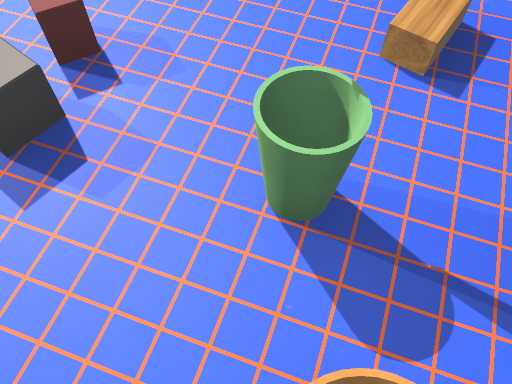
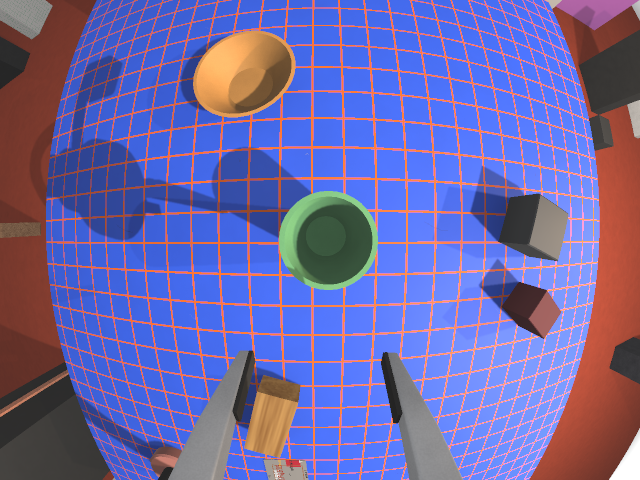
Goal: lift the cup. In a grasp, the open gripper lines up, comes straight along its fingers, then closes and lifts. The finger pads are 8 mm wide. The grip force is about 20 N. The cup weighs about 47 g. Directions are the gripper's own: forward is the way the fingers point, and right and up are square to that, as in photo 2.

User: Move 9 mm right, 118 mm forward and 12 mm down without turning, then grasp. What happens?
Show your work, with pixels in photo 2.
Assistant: Open fingertips: [293, 265] and [365, 266]
Their height above the table: 20 mm
Way in: clear.
The fingers overlap it by 11 mm from their tips.
They only catch its edge, so the first finger pushes it aside.
Answer: A finger catches its edge, and pushes it aside.

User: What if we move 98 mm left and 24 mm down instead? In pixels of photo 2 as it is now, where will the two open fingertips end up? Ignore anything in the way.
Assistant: [117, 359] and [199, 377]

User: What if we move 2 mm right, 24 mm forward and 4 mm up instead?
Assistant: [265, 320] and [379, 321]

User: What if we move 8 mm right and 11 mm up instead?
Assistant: [269, 340] and [402, 340]

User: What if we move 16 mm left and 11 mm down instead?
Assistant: [228, 367] and [347, 372]
